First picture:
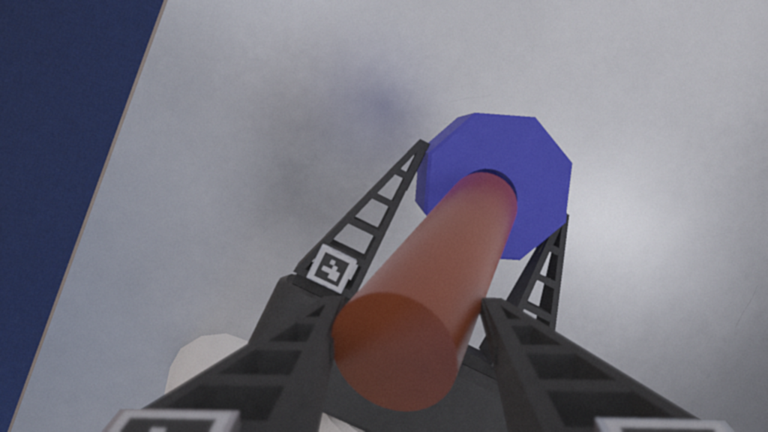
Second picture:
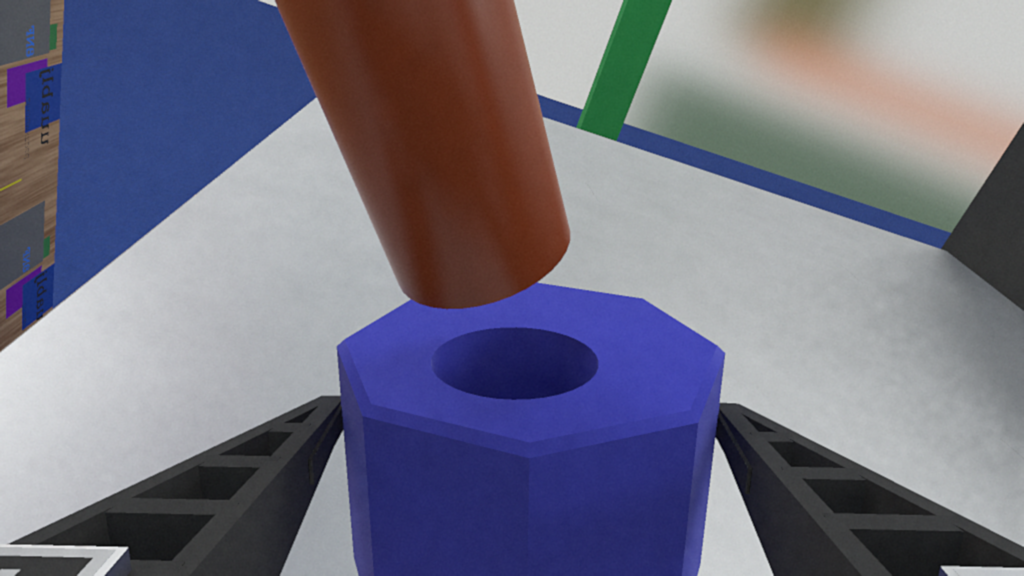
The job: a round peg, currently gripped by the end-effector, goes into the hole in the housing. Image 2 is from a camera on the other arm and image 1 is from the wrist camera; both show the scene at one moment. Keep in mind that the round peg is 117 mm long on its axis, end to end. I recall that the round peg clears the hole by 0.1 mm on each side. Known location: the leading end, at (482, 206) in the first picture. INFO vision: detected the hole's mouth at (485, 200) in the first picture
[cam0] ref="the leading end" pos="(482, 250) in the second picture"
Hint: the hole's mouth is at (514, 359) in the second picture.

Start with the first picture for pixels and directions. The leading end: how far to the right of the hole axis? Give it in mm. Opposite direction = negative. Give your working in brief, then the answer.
Leading end at (482, 206), hole at (485, 200)
Gap along the axis ≈ 20.0 mm
Pushed straight in, it lands at (472, 200)
Its miss has a component of 13.2 px left
Scale that way ≈ 2.24 px/mm
Offset = 13.2 / 2.24 = 5.9 mm
Final answer: -5.9
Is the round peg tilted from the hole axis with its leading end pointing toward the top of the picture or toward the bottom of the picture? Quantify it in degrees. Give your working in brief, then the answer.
Leading end at (482, 206)
50 mm back along its center line: (457, 247)
If it were straight, that would be at (515, 225)
The difference has a component of 23.6 px toward the bottom of the picture
At about 3.08 px/mm, that's 23.6 / 3.08 = 7.7 mm
Its back end leans asin(7.7 / 50) = 9° that way, so its leading end points toward the top of the picture
Final answer: up, 9 deg
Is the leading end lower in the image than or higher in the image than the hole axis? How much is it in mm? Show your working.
Leading end at (482, 206), hole at (485, 200)
Gap along the axis ≈ 20.0 mm
Pushed straight in, it lands at (472, 200)
Its miss has a component of 0.5 px toward the bottom of the picture
Scale that way ≈ 2.24 px/mm
Offset = 0.5 / 2.24 = 0.2 mm
Final answer: lower, 0.2 mm
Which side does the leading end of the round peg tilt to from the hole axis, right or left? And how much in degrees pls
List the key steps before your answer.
Leading end at (482, 206)
50 mm back along its center line: (457, 247)
If it were straight, that would be at (515, 225)
The difference has a component of 54.9 px left
At about 3.11 px/mm, that's 54.9 / 3.11 = 17.7 mm
Its back end leans asin(17.7 / 50) = 21° that way, so its leading end points right
Final answer: right, 21 deg
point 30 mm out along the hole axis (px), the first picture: (502, 208)
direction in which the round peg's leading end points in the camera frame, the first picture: [0.33, -0.28, 0.90]
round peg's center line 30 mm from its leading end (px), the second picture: (421, 67)
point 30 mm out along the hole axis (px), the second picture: (516, 184)
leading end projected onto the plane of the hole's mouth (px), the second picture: (483, 366)
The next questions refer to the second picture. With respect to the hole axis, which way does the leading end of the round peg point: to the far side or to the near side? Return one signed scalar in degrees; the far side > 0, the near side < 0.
17
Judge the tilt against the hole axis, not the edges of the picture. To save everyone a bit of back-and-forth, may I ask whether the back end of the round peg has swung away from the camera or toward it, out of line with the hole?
Toward
